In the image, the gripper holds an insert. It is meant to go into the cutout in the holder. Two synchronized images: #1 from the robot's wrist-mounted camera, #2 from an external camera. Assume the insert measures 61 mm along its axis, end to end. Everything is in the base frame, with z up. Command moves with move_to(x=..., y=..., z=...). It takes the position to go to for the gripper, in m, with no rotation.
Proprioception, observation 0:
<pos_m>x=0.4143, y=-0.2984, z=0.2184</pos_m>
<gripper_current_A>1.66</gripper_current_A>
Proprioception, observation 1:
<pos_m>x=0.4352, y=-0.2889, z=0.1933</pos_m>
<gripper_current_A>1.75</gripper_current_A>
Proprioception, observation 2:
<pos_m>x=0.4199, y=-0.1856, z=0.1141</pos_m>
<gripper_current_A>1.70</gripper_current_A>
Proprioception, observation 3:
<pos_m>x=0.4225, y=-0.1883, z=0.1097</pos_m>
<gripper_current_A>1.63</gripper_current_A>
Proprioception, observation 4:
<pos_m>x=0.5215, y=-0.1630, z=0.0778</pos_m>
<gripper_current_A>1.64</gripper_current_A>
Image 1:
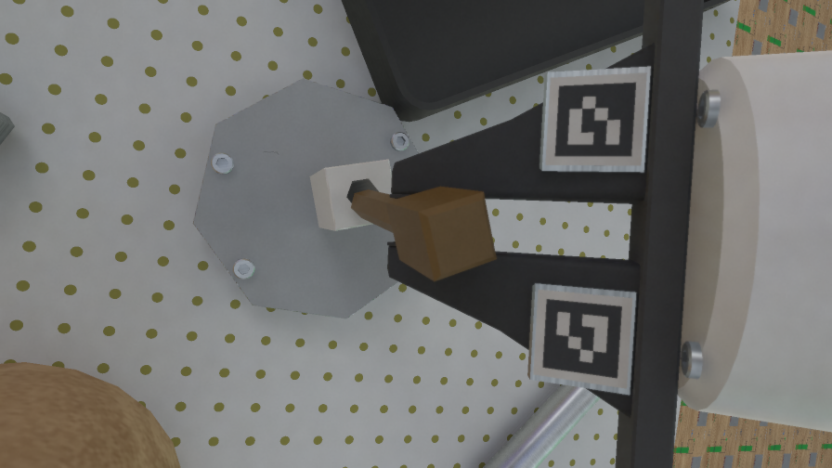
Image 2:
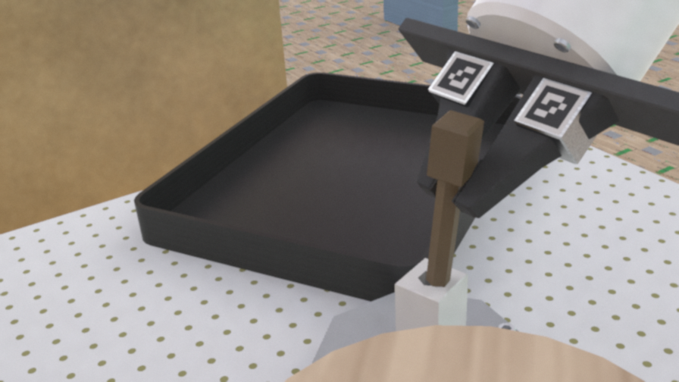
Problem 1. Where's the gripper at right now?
x=0.5215, y=-0.1630, z=0.0778

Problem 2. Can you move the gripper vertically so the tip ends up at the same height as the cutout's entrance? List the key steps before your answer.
Now at x=0.5215, y=-0.1630, z=0.0778
Move by x=0.0000, y=0.0000, z=-0.0006
x: 0.5215 + 0.0000 = 0.5215
y: -0.1630 + 0.0000 = -0.1630
z: 0.0778 - 0.0006 = 0.0772
Final answer: move_to(x=0.5215, y=-0.1630, z=0.0772)

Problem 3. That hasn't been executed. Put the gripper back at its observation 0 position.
move_to(x=0.4143, y=-0.2984, z=0.2184)

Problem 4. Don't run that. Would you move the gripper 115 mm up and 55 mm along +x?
move_to(x=0.5765, y=-0.1630, z=0.1928)

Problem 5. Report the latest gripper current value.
1.64 A
